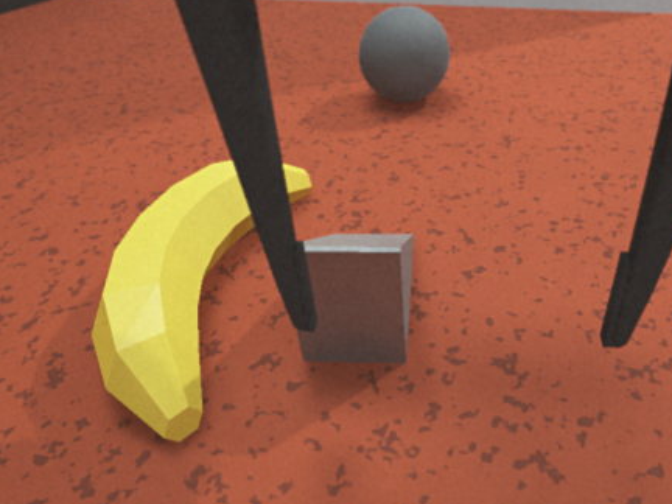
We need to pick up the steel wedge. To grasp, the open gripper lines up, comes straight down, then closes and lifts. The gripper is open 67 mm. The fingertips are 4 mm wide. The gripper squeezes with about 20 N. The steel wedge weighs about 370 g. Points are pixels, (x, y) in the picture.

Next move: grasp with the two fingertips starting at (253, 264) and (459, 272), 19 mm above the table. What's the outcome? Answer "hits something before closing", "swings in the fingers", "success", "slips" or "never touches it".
success
